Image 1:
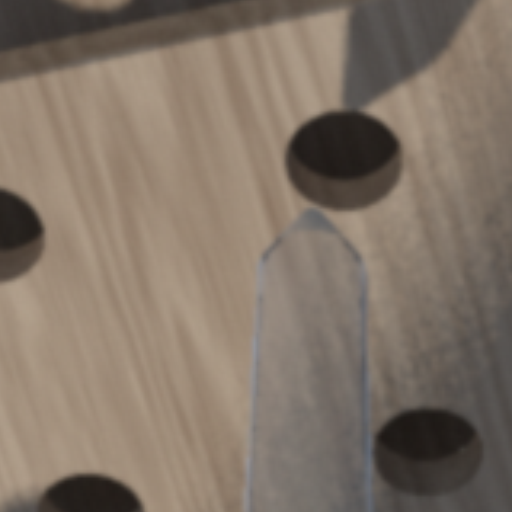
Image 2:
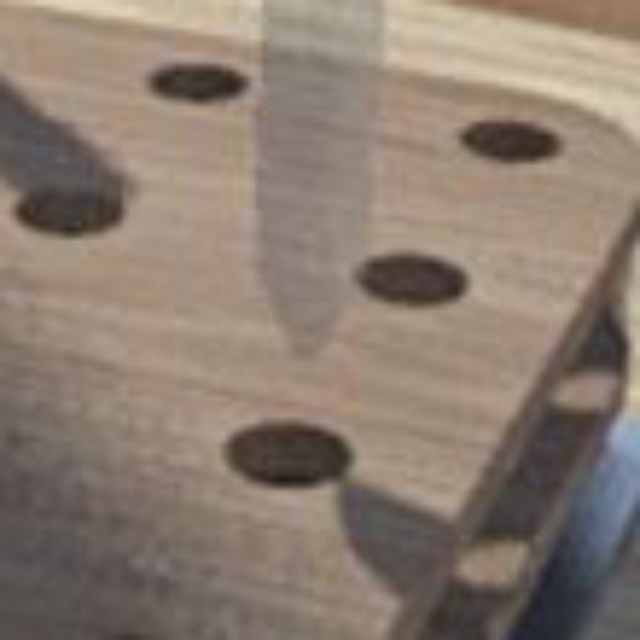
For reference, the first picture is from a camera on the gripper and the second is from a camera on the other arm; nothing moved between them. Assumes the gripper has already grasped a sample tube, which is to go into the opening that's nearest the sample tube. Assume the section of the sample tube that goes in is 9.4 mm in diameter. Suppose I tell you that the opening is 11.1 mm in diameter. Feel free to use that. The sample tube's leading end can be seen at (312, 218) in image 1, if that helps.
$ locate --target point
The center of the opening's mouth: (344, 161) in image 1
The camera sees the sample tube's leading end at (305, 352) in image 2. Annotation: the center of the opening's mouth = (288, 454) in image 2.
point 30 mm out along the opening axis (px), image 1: (346, 369)
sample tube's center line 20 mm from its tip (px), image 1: (310, 362)
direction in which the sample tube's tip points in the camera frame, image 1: [0.02, -0.39, 0.92]
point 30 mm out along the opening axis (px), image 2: (305, 126)
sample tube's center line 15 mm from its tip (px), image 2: (314, 189)
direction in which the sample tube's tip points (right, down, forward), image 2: [-0.02, 0.78, 0.62]
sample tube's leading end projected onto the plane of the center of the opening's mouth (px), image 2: (300, 437)
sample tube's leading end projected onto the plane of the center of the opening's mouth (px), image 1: (312, 167)
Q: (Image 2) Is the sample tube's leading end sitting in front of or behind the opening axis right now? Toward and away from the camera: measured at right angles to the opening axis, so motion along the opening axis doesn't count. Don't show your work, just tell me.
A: behind
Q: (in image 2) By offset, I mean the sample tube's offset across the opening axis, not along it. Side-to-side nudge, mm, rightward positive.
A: -1 mm
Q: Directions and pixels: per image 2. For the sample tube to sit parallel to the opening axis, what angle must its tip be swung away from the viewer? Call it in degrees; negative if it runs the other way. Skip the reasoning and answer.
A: 0
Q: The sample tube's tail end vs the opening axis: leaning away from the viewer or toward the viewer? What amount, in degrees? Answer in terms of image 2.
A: 0°
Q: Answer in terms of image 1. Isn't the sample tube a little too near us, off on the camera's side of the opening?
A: No
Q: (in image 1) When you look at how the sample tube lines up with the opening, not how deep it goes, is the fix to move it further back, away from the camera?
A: No
